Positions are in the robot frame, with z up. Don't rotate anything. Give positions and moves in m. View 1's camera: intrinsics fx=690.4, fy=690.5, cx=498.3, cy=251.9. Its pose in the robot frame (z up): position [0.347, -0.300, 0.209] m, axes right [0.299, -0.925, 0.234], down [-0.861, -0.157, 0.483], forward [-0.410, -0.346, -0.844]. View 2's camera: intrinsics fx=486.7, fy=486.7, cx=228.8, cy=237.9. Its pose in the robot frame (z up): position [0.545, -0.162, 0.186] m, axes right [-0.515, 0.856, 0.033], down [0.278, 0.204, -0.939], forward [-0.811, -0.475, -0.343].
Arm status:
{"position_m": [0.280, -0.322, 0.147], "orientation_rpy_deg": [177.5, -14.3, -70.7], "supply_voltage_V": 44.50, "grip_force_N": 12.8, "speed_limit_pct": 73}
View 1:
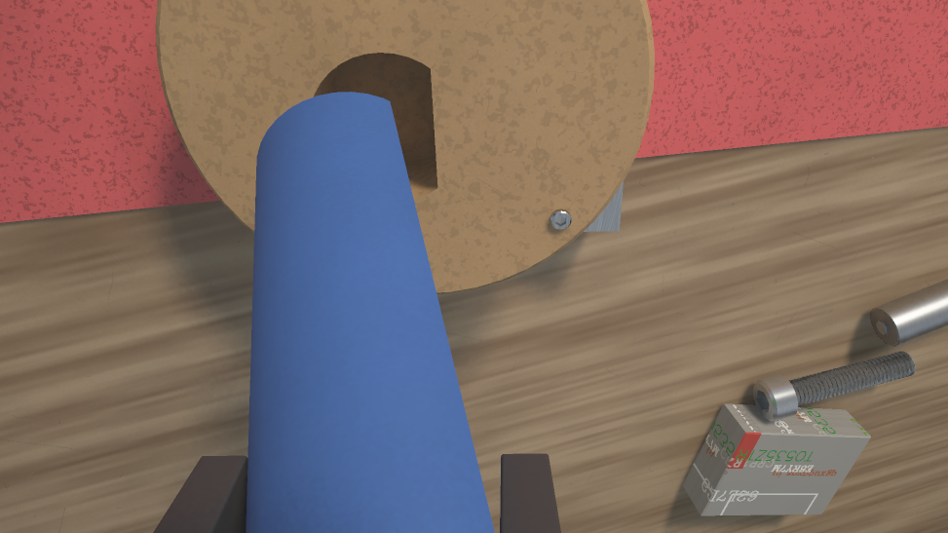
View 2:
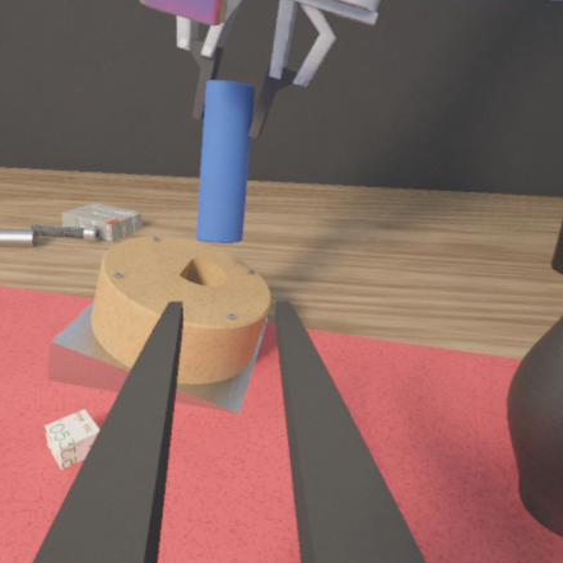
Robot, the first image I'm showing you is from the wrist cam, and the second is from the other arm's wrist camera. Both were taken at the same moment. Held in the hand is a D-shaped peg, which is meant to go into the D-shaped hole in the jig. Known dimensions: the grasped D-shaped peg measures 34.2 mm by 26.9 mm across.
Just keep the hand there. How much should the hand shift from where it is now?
[0.000, 0.000, 0.000]
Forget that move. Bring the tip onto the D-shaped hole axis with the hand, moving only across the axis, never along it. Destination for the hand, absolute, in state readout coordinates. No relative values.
[0.279, -0.326, 0.148]
